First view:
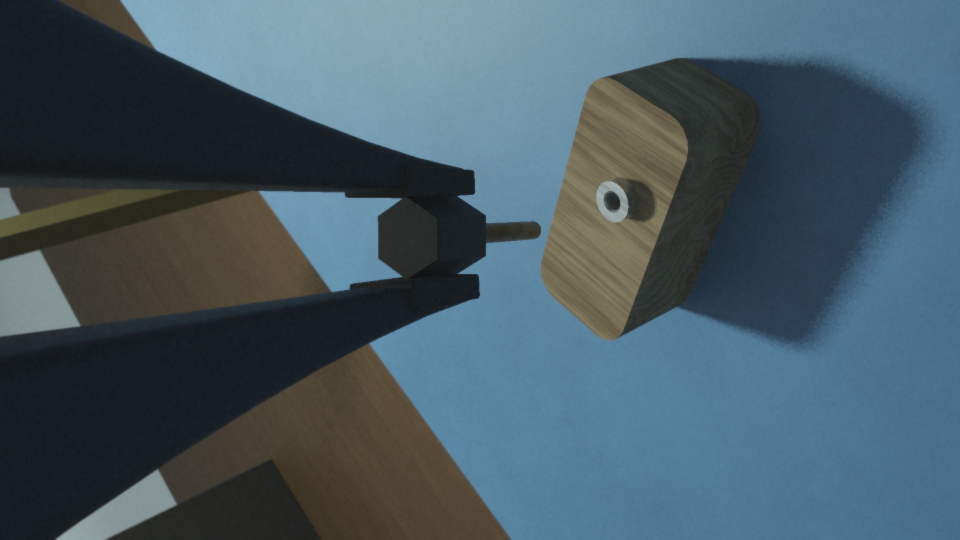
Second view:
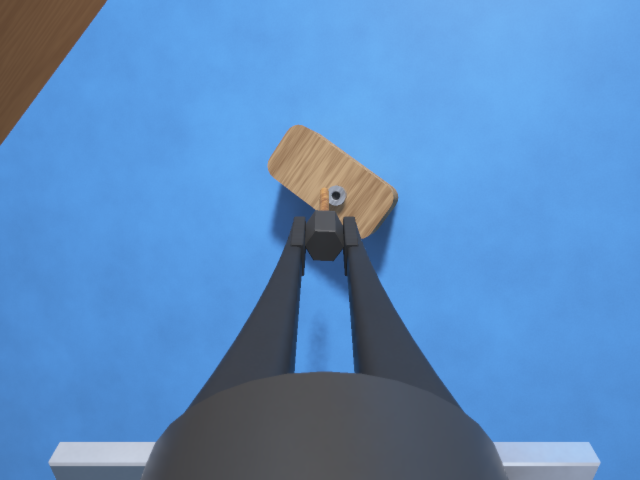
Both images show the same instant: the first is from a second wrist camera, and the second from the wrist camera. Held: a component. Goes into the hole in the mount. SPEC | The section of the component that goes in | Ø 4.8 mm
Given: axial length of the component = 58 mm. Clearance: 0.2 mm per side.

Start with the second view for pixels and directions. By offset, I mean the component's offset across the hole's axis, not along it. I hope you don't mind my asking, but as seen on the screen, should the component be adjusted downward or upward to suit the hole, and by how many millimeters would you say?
Downward, 2.2 mm
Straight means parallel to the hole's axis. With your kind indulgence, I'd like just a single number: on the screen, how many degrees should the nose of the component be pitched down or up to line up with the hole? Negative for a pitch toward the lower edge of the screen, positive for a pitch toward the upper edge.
-24°
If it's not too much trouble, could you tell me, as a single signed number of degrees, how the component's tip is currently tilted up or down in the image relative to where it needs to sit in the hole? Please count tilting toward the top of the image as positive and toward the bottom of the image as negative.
+24°
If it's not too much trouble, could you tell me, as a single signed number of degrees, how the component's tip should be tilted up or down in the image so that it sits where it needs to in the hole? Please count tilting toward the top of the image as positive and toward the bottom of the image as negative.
-24°
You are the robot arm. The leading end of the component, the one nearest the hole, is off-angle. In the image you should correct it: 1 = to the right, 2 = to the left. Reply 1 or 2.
1
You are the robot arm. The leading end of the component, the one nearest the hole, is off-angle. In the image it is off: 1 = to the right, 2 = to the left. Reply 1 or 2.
2
